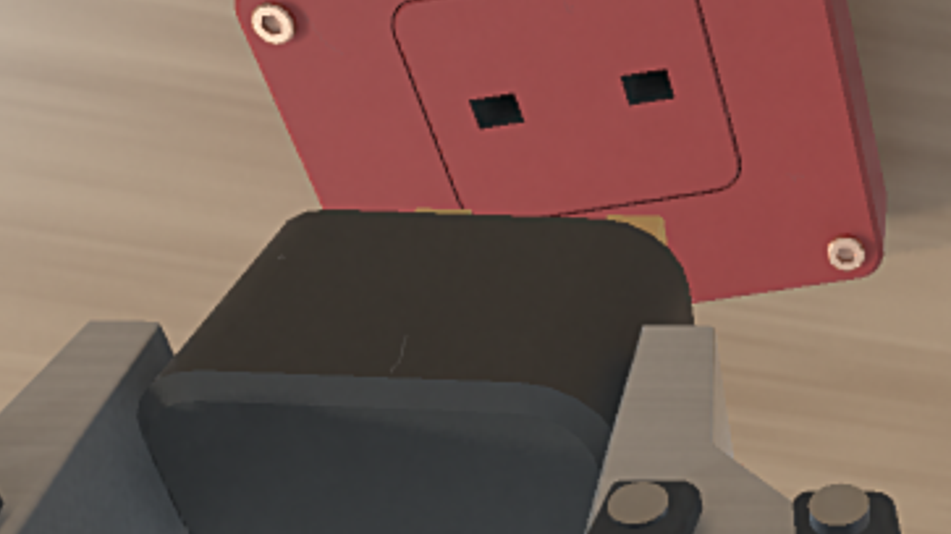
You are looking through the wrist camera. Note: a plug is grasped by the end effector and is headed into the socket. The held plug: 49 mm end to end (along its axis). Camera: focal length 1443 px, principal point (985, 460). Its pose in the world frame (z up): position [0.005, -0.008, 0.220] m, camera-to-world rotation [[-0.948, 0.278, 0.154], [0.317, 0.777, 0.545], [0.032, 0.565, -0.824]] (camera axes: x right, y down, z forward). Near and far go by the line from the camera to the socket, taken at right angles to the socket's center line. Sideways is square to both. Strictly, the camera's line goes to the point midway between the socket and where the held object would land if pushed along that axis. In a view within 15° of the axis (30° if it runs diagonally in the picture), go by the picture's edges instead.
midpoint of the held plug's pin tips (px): (544, 225)
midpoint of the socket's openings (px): (571, 99)
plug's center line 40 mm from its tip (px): (422, 443)
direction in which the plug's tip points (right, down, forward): [0.05, -0.63, 0.77]
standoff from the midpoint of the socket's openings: 46 mm
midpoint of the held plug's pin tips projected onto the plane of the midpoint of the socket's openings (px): (615, 85)
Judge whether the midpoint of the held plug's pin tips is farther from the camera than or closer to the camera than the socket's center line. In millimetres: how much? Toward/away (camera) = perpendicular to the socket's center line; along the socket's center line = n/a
closer, 5 mm
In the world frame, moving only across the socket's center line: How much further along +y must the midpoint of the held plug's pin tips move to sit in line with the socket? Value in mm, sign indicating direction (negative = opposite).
0
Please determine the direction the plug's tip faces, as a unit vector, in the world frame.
[-0.10, -0.06, -0.99]
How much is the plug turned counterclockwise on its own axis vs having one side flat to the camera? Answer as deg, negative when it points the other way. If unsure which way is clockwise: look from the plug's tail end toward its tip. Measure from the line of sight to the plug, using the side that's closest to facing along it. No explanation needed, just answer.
33.7
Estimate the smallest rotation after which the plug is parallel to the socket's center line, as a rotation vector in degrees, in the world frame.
[3, -6, 0]
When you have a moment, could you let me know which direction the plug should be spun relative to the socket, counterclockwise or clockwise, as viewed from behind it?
Counterclockwise
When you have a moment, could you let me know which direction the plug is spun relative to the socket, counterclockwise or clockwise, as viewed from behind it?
Clockwise
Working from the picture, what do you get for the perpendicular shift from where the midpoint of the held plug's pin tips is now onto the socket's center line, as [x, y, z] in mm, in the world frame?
[6.7, -0.2, 0.0]
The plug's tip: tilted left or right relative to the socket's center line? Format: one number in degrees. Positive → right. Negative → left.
1.0
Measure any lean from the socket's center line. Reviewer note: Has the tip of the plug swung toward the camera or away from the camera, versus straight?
The tip has swung 6.8° toward the camera.
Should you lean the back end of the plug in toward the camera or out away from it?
toward
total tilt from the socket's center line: 6.8 degrees
